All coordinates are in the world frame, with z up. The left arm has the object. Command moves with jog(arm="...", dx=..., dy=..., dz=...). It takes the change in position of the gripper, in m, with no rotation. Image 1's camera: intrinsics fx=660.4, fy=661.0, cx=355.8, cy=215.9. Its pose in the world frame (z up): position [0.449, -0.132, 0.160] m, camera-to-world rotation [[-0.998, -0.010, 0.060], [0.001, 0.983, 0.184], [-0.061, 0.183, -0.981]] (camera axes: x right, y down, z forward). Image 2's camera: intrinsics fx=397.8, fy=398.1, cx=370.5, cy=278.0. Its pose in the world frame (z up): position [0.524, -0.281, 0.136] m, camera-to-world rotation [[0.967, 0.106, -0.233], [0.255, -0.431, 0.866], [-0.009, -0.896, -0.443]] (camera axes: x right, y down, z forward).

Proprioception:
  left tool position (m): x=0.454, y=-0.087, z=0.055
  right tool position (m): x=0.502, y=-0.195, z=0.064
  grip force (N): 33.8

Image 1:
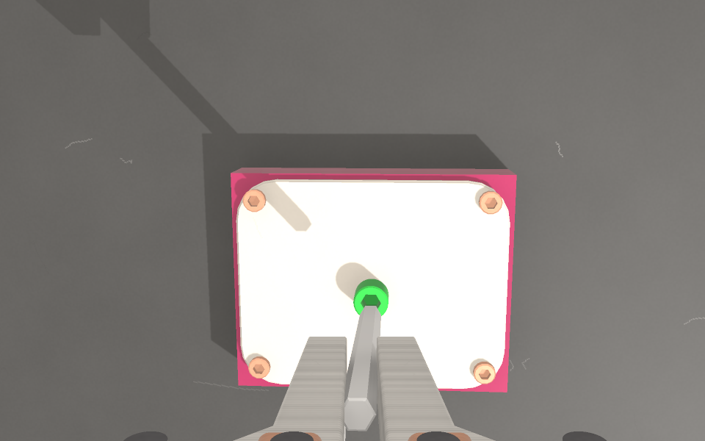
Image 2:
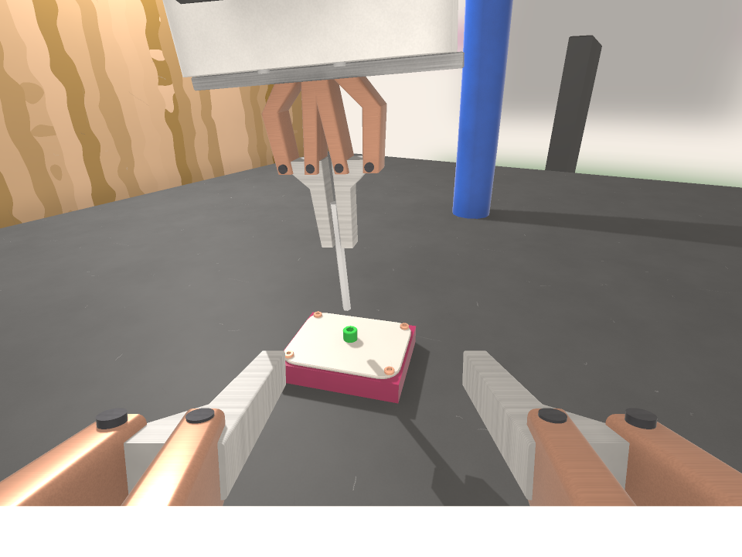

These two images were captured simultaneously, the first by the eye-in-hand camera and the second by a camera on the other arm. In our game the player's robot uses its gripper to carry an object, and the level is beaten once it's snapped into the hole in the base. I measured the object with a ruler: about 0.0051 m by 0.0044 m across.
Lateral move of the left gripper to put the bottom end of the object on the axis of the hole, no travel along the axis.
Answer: jog(arm="left", dx=0.001, dy=0.003, dz=0.000)
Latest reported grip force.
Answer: 33.8 N
